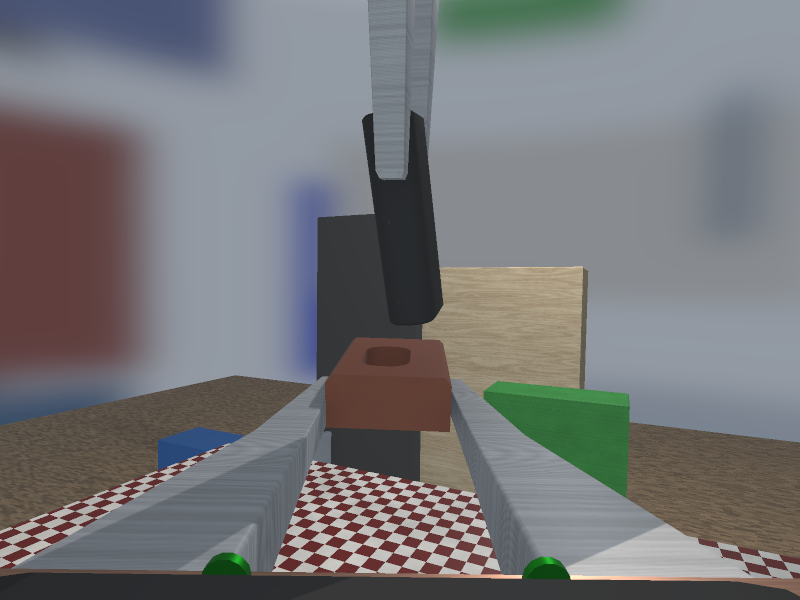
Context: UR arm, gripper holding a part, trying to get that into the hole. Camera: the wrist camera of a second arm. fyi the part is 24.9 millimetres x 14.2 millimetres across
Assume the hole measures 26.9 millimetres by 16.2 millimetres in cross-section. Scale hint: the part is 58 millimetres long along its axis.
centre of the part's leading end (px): (417, 314)
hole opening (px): (387, 355)
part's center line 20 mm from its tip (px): (409, 250)
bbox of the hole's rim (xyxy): [361, 346, 410, 366]
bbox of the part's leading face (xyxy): [392, 304, 440, 325]
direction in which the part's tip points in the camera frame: [0.12, 0.96, 0.24]
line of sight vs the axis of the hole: 75 deg
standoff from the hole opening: 17 mm
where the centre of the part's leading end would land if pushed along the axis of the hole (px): (416, 368)

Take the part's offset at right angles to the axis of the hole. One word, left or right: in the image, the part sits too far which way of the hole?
right

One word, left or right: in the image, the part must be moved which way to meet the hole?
left

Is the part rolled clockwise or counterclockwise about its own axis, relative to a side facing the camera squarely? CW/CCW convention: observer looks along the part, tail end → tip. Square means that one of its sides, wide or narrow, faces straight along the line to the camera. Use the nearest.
clockwise

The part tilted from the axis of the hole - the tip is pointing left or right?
right

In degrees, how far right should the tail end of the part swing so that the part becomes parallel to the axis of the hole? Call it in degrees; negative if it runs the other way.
8

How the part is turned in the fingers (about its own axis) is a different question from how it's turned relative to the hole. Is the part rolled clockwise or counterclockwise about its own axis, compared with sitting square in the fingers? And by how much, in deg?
3 deg clockwise

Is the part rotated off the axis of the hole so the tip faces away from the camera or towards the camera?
away

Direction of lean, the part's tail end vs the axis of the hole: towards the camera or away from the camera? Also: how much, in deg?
5 deg towards

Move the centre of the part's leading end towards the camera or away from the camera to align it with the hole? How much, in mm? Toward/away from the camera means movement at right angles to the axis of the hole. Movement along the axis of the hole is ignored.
15 mm away

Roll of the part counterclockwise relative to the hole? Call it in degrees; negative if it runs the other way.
-12
